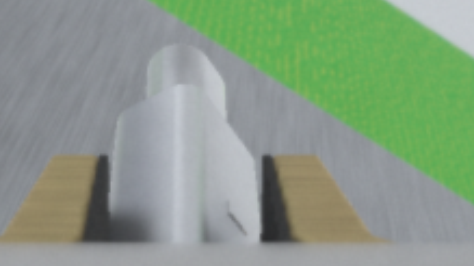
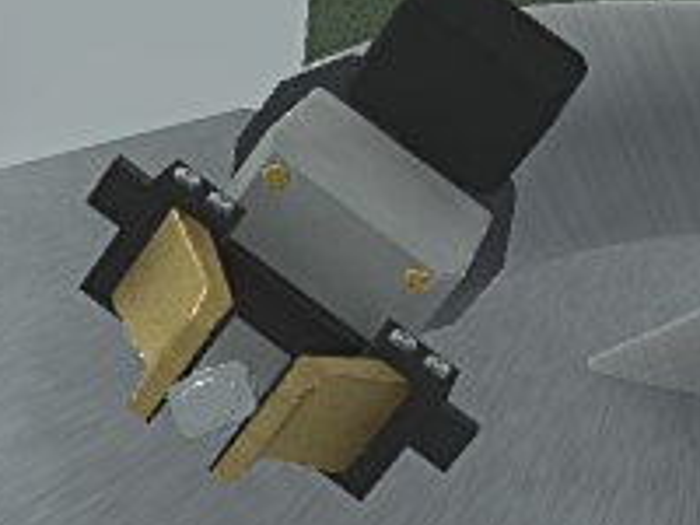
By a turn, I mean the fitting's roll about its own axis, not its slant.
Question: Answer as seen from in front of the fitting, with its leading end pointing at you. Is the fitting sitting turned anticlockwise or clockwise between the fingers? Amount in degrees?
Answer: clockwise, 31 degrees

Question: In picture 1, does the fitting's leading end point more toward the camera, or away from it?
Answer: away

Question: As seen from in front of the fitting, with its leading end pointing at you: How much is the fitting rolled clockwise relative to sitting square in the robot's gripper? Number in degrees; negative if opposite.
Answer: 31
